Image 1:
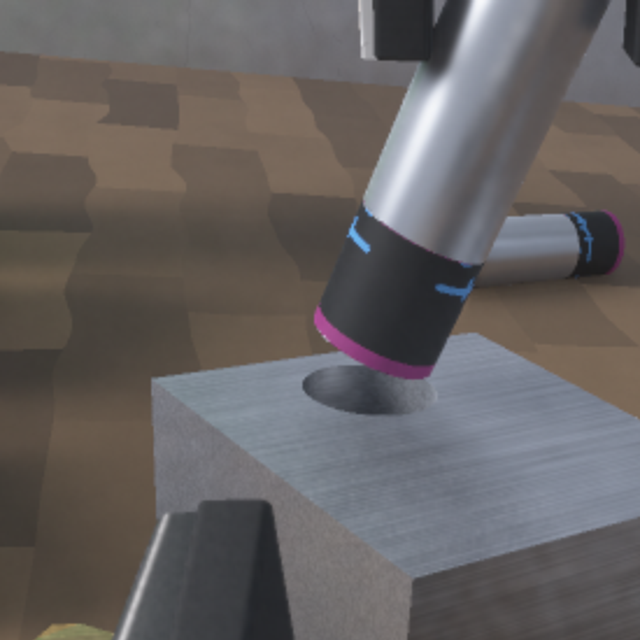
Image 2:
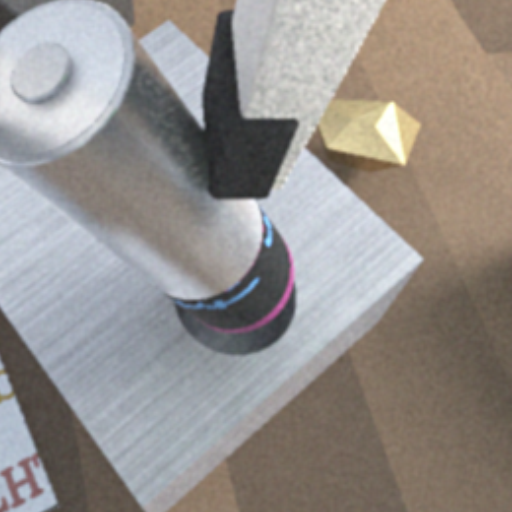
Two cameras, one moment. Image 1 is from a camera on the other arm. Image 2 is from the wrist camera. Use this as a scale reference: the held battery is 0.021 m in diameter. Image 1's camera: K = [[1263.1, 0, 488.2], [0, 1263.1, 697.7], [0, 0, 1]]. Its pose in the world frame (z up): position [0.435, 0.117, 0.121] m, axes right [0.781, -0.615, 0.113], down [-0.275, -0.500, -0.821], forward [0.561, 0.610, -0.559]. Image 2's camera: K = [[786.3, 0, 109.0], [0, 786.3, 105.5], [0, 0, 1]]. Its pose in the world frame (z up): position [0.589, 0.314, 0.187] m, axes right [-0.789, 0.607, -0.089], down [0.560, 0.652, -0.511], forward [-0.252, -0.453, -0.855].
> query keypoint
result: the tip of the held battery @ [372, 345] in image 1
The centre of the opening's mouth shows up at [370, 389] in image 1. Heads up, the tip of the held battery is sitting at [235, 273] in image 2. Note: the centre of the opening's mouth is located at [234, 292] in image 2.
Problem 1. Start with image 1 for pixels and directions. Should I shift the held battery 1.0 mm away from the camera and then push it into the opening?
Not yet. Tilt the held battery's top 19.7 degrees left, pivoting on its leading end. Then make that move, and guide it straight in.
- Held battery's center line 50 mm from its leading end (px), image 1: [510, 39]
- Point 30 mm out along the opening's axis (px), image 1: [382, 203]
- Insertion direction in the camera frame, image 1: [-0.11, 0.82, 0.56]
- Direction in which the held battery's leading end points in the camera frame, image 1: [-0.44, 0.74, 0.51]
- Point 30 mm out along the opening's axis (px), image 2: [243, 232]
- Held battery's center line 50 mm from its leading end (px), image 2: [120, 154]
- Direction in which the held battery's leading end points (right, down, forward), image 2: [0.42, 0.47, 0.77]
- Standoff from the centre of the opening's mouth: 7.8 mm
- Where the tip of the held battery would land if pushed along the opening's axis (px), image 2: [233, 287]
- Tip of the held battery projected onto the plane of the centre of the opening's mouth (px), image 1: [370, 391]
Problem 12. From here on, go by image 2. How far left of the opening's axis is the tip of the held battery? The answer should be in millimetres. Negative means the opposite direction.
0.2
